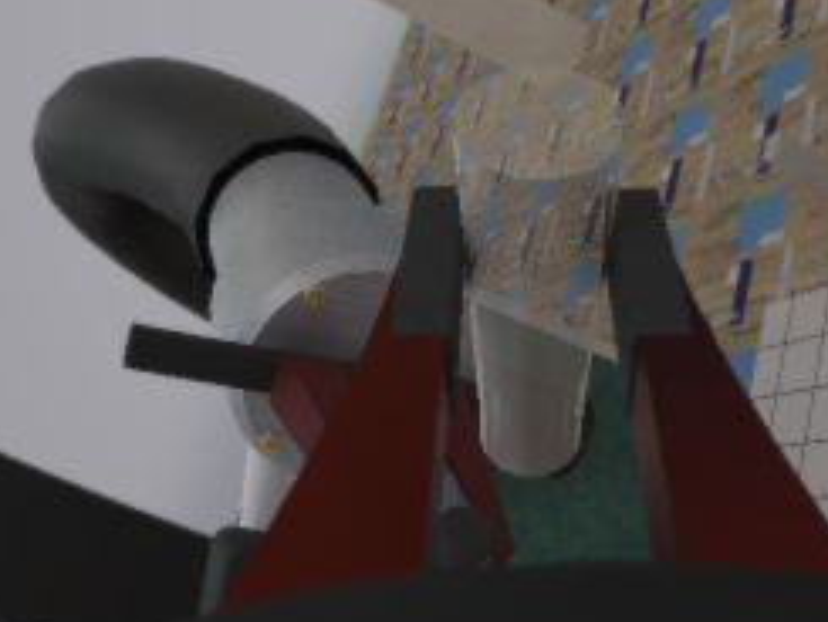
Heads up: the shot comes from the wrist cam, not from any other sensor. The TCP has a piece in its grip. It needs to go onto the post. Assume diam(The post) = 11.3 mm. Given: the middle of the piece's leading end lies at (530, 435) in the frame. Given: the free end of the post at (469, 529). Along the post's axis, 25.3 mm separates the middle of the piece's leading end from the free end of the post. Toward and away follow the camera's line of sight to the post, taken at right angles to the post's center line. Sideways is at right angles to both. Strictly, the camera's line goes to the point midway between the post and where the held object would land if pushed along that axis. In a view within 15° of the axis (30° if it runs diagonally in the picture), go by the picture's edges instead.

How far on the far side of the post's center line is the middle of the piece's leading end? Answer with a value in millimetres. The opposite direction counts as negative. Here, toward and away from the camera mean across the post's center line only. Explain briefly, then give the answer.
Leading end at (530, 435), post at (469, 529)
Gap along the axis ≈ 25.3 mm
Pushed straight on, it lands at (478, 511)
Its miss has a component of 20.0 px further from the camera
Scale that way ≈ 4.42 px/mm
Offset = 20.0 / 4.42 = 4.5 mm
Final answer: 4.5
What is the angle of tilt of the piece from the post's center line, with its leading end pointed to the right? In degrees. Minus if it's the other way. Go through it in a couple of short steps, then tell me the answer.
Leading end at (530, 435)
50 mm back along its center line: (536, 223)
If it were straight, that would be at (664, 231)
The difference has a component of 109.8 px to the left
At about 7.38 px/mm, that's 109.8 / 7.38 = 14.9 mm
Its tail end leans asin(14.9 / 50) = 17° that way, so its leading end points to the right
Final answer: 17
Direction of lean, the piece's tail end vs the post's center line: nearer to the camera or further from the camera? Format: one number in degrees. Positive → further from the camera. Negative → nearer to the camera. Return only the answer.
-12
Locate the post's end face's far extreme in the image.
(481, 512)
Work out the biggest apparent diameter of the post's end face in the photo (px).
53
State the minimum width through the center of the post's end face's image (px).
42
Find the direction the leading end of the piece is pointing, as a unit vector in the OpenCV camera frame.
[-0.01, 0.79, 0.61]
